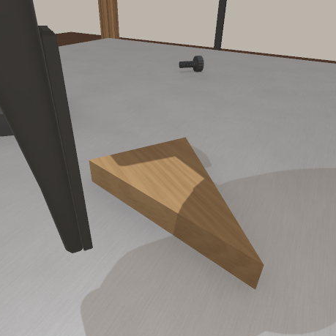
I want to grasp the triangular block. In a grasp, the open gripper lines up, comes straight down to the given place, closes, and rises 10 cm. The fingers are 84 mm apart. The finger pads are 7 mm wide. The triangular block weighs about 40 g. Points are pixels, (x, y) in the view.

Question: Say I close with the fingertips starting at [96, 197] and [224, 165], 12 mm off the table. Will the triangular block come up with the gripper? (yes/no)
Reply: yes
